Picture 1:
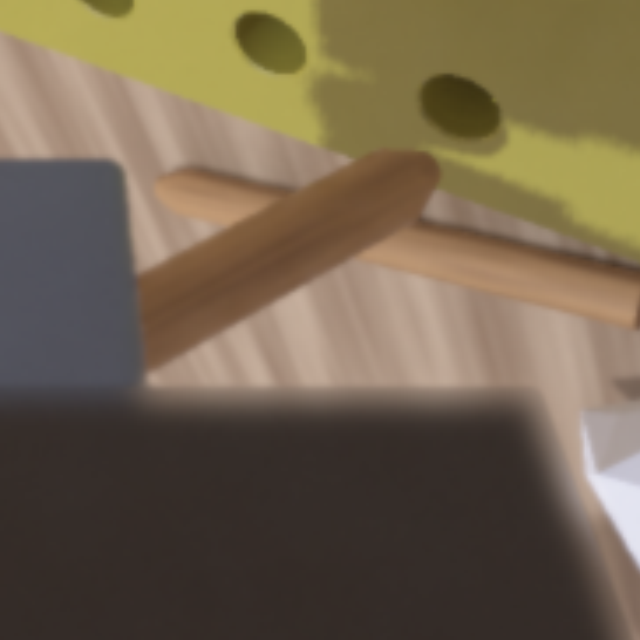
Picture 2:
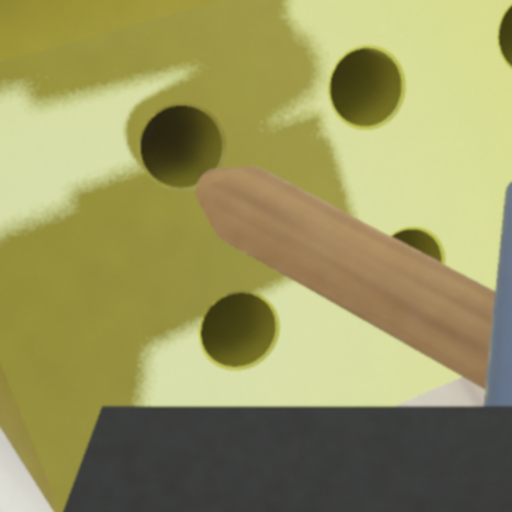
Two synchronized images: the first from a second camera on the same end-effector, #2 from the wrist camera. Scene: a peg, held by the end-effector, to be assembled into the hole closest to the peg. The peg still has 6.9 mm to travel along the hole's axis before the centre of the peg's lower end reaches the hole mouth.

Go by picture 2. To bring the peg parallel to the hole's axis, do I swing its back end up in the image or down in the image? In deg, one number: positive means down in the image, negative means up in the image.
-12

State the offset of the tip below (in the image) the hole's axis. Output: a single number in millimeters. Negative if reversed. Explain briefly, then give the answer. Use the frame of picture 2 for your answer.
Tip at (211, 187), hole at (182, 147)
Gap along the axis ≈ 6.9 mm
Pushed straight in, it lands at (179, 166)
Its miss has a component of 18.8 px down in the image
Scale that way ≈ 13.88 px/mm
Offset = 18.8 / 13.88 = 1.4 mm
Answer: +1.4

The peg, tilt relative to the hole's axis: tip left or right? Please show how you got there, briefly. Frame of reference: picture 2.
Tip at (211, 187)
20 mm back along its center line: (425, 304)
If it were straight, that would be at (328, 262)
The difference has a component of 106.4 px right
At about 15.74 px/mm, that's 106.4 / 15.74 = 6.8 mm
Its back end leans asin(6.8 / 20) = 20° that way, so its tip points left
Answer: left
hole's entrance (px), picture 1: (458, 109)
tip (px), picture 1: (424, 169)
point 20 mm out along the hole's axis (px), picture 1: (324, 320)
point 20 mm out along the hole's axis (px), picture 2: (287, 210)
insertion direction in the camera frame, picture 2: [-0.54, -0.33, 0.77]
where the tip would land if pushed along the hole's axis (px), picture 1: (469, 99)
